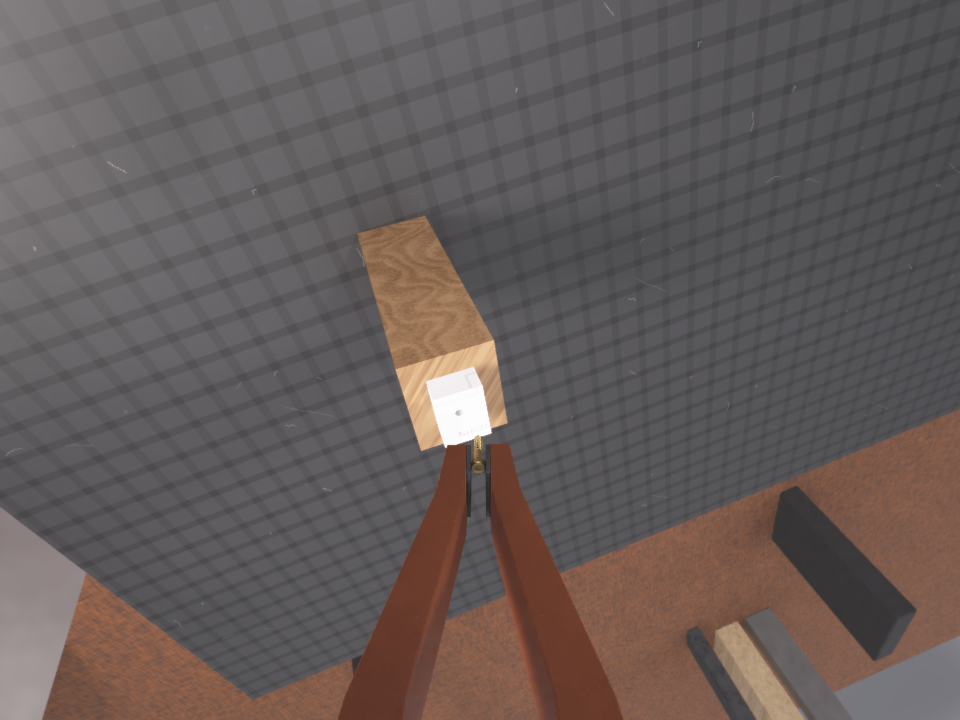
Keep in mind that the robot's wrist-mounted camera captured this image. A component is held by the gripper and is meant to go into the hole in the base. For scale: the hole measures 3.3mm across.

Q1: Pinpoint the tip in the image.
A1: (478, 438)

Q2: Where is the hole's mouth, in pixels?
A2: (459, 412)

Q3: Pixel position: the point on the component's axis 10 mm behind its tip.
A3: (478, 455)

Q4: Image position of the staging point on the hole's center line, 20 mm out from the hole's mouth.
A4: (474, 449)

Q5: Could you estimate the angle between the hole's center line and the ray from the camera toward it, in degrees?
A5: 44

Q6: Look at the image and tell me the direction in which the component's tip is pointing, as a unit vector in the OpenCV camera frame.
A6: [-0.01, -0.43, 0.90]

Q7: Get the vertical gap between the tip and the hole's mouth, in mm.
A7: 19.0

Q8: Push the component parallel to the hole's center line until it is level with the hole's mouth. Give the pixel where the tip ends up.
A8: (463, 403)

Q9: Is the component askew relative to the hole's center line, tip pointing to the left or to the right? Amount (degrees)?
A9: 12° right

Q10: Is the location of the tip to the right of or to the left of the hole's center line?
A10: right

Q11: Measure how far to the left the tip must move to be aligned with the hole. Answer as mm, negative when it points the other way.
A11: 2.8

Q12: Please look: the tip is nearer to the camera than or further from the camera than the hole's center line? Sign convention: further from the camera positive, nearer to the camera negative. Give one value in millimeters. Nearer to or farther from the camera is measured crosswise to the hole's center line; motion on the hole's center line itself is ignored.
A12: -3.4

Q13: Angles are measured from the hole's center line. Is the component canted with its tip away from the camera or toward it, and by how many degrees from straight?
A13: Tip away from the camera, 15°

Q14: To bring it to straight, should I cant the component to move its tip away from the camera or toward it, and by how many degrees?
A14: Tip toward the camera, 15°

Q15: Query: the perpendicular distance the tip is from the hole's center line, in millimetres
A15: 4.4
